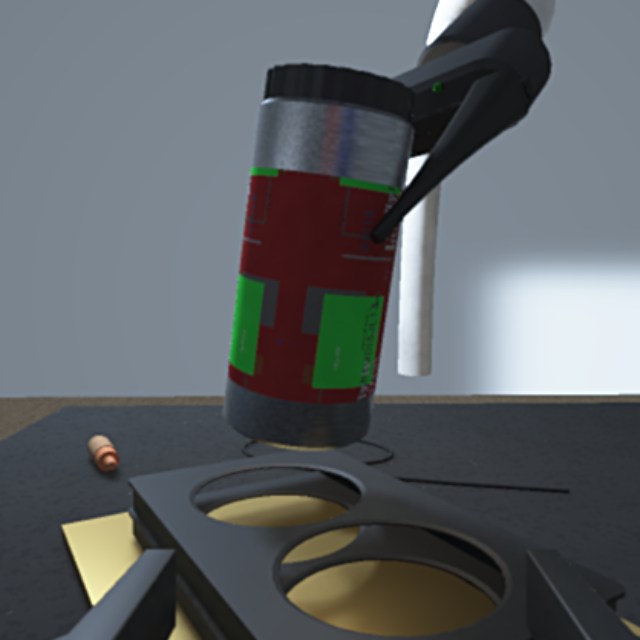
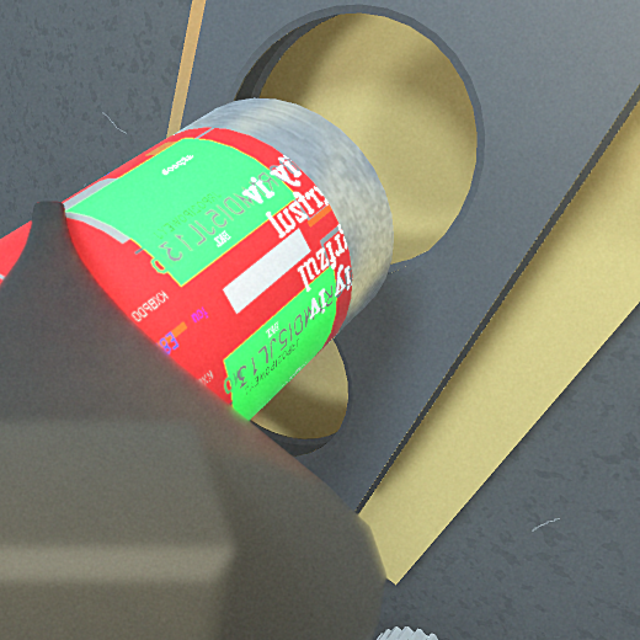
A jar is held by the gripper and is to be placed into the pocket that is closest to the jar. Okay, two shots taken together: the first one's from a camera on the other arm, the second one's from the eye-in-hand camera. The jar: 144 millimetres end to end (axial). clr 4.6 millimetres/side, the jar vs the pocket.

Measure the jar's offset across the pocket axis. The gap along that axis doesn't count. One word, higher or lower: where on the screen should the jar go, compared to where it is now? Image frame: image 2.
higher
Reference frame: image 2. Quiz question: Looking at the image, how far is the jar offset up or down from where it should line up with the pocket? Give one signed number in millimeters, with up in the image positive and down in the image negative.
-8 mm
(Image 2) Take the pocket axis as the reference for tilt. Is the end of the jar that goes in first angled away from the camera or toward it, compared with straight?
toward
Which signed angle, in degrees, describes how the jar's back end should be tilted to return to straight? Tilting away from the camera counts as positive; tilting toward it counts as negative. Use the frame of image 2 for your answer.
-5.0°
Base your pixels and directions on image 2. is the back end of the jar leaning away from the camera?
yes
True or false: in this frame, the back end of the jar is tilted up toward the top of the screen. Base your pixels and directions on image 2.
False
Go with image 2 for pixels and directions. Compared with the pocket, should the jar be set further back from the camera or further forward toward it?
Further forward
